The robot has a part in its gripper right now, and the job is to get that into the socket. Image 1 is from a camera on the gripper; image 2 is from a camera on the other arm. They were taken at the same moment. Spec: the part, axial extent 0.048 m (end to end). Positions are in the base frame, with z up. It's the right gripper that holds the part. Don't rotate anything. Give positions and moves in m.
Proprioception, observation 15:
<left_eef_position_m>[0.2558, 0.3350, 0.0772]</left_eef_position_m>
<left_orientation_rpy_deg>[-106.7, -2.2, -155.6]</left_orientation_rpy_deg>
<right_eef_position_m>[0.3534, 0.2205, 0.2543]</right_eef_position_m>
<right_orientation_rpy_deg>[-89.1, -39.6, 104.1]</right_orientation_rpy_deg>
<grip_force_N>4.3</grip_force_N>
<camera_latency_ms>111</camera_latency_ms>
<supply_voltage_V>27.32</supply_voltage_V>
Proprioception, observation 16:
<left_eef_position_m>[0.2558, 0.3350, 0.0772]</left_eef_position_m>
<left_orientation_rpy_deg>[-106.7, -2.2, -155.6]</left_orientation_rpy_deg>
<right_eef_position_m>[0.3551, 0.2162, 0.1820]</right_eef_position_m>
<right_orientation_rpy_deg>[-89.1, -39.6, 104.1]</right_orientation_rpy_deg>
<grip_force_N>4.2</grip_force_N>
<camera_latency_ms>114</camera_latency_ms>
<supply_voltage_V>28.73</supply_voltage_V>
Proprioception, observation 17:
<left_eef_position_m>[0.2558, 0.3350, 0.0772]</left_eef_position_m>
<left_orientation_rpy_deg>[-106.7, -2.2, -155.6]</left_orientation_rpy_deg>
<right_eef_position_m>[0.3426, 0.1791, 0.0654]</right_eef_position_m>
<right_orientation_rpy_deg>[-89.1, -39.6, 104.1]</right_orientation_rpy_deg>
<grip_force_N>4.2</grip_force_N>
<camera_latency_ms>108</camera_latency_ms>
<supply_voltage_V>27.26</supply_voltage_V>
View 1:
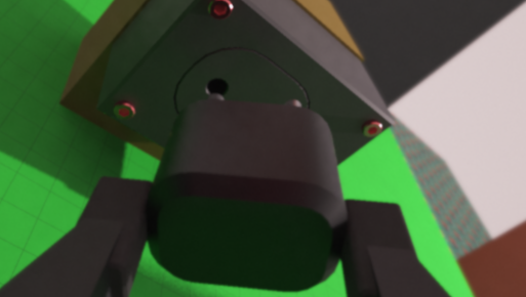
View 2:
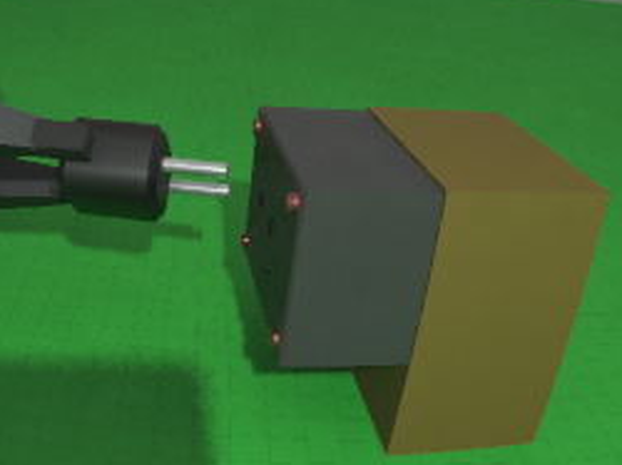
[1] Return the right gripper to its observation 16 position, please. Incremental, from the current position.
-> [0.0125, 0.0371, 0.1166]
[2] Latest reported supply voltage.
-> 27.26 V
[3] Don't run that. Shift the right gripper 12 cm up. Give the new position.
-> [0.3426, 0.1791, 0.1854]
